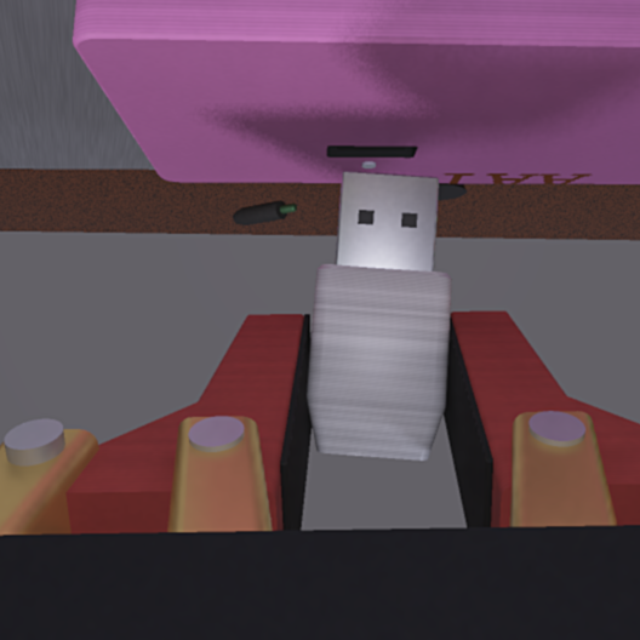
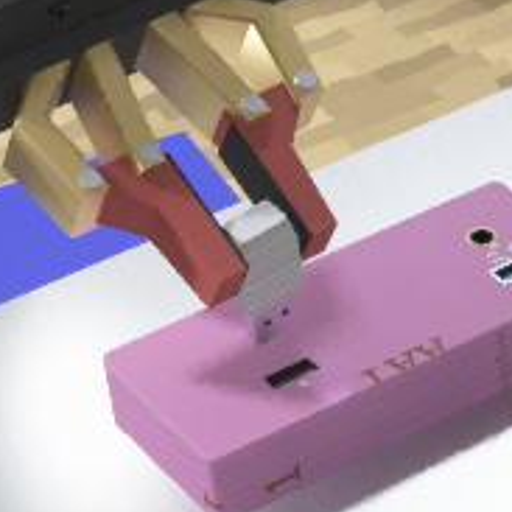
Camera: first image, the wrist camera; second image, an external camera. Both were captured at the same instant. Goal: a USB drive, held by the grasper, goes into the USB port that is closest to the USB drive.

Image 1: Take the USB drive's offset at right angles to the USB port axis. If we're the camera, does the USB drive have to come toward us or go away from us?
away from us
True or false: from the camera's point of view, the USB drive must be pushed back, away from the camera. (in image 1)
True
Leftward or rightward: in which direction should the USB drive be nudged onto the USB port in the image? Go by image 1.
Leftward
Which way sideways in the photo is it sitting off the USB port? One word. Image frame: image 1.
right
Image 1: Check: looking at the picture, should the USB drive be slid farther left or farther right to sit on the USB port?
Farther left
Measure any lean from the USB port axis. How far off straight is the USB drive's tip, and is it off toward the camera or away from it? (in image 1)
4°, toward the camera
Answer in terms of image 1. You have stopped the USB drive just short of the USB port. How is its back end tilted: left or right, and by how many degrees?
Left, 5°
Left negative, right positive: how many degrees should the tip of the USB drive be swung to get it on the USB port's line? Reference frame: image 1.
-5°
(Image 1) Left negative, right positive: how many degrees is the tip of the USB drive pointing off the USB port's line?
5°
